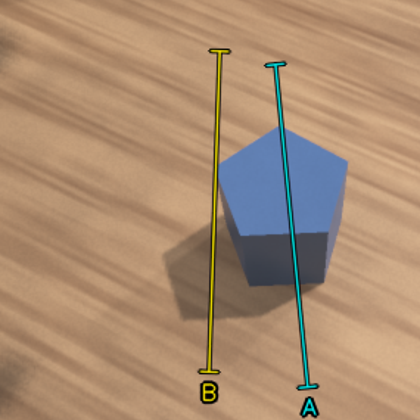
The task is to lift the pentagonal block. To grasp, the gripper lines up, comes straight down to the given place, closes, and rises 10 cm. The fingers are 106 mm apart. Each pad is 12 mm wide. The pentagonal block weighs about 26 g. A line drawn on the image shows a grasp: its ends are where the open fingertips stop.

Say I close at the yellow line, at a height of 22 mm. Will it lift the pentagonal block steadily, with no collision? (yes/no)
no
